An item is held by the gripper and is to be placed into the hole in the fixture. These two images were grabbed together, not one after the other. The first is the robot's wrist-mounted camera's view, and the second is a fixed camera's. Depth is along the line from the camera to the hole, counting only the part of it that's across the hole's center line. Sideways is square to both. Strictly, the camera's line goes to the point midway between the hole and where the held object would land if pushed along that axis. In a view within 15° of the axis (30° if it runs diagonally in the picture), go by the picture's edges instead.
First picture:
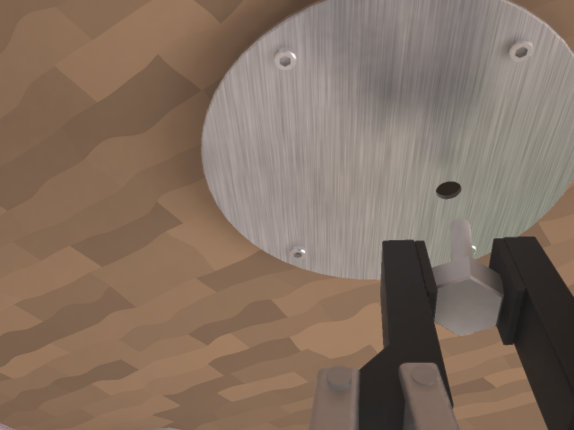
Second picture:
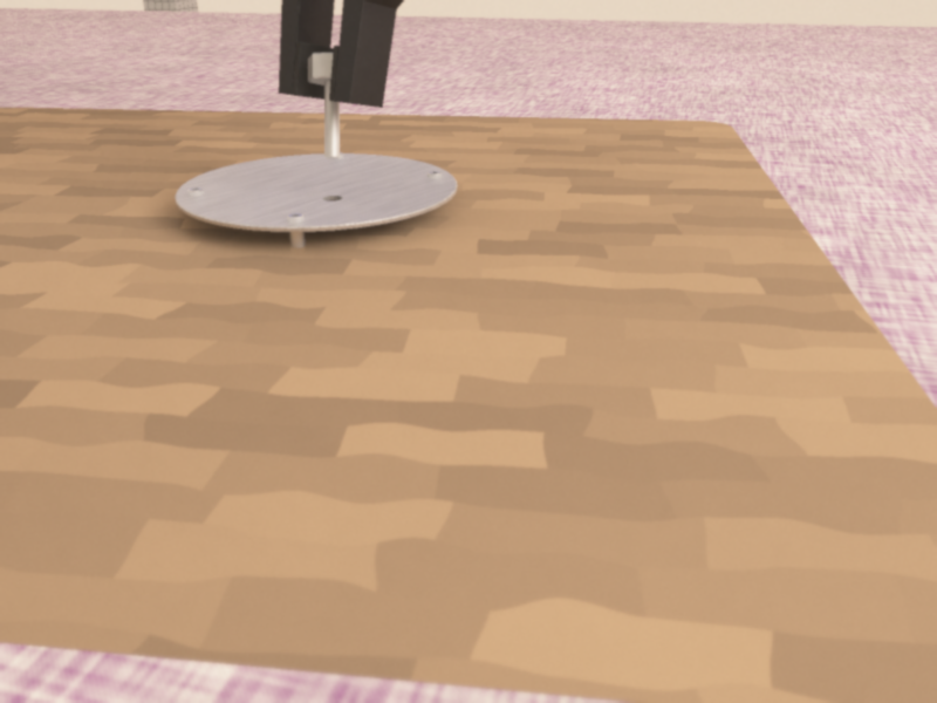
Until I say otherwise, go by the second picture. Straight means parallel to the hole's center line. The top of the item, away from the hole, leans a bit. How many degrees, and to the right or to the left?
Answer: 4° to the right
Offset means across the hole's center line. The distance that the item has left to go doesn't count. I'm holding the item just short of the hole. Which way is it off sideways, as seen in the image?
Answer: Right.
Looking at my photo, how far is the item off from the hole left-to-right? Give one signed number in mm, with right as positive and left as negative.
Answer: +1 mm
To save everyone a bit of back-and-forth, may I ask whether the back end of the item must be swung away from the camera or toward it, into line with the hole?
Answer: Toward
